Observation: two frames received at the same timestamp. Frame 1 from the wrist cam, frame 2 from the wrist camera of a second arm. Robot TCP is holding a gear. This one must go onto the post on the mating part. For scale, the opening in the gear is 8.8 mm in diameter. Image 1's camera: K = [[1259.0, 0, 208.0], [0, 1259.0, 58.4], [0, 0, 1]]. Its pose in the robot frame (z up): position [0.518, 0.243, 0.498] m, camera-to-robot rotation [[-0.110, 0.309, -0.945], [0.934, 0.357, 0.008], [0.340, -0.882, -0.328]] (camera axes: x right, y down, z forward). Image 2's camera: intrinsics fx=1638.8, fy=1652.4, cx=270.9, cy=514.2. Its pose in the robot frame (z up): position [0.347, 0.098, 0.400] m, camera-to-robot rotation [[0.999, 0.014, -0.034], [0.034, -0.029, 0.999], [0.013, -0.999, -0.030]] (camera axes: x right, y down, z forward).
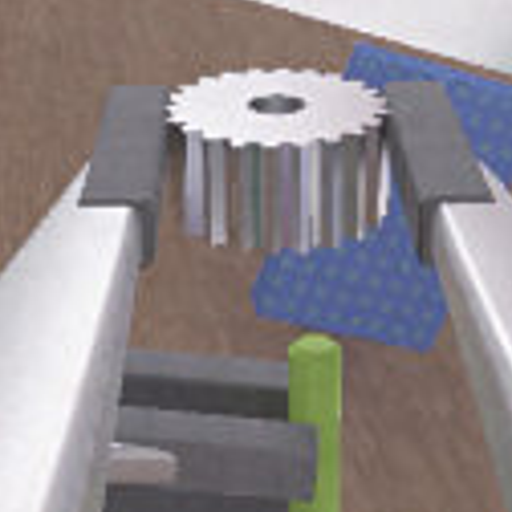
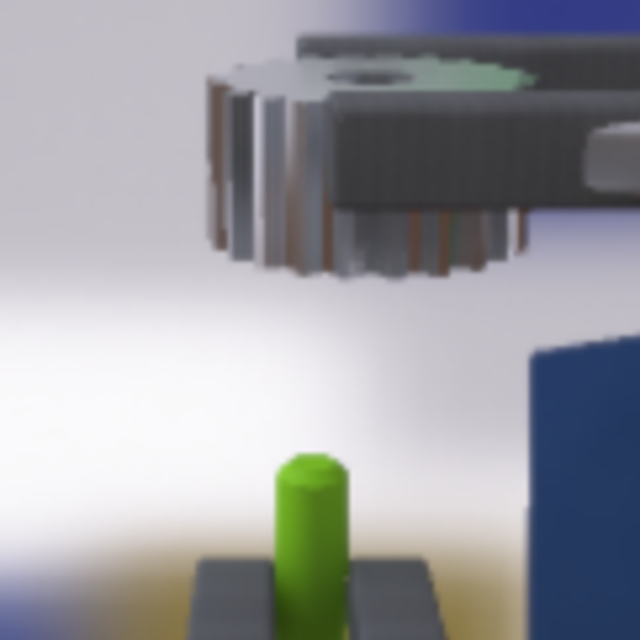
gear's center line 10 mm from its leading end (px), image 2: (370, 136)
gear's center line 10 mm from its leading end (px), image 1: (277, 140)
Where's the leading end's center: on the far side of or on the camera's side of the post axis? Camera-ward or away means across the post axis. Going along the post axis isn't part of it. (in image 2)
camera's side
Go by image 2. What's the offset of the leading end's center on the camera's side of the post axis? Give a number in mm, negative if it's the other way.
5
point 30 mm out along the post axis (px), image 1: (316, 164)
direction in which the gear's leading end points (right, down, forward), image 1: [0.03, 0.95, 0.31]
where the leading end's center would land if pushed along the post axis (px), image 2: (362, 480)
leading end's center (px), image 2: (368, 238)
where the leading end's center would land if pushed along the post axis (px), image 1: (278, 360)
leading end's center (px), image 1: (277, 205)
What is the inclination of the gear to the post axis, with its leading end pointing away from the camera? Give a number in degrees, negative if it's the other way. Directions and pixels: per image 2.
0
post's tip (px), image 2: (312, 461)
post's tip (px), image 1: (315, 343)
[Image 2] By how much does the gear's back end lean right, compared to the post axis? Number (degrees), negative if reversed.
0
